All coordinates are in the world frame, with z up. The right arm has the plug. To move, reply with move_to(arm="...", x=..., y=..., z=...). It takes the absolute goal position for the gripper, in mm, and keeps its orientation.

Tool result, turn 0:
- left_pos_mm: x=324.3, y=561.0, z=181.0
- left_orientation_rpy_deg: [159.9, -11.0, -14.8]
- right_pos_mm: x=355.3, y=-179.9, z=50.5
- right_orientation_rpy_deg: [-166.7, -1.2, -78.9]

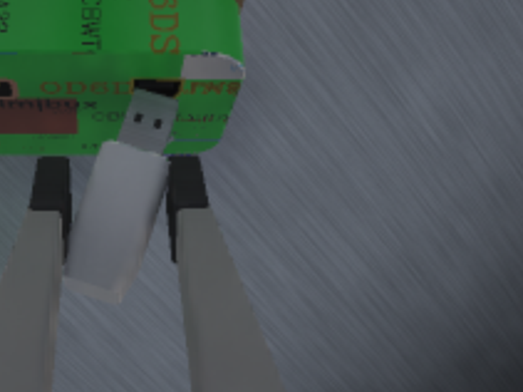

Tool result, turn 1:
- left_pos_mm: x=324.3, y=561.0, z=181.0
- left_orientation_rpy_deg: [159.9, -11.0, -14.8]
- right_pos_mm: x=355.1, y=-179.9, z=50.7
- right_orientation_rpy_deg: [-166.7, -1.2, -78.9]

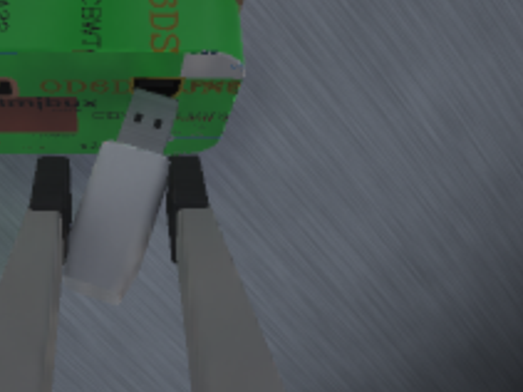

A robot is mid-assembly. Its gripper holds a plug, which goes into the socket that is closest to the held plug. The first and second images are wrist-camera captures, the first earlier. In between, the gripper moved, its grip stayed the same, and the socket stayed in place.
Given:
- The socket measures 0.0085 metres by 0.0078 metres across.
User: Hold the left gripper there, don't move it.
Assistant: move_to(arm="left", x=324.3, y=561.0, z=181.0)
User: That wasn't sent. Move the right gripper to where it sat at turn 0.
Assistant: move_to(arm="right", x=355.3, y=-179.9, z=50.5)
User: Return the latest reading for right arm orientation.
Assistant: [-166.7, -1.2, -78.9]
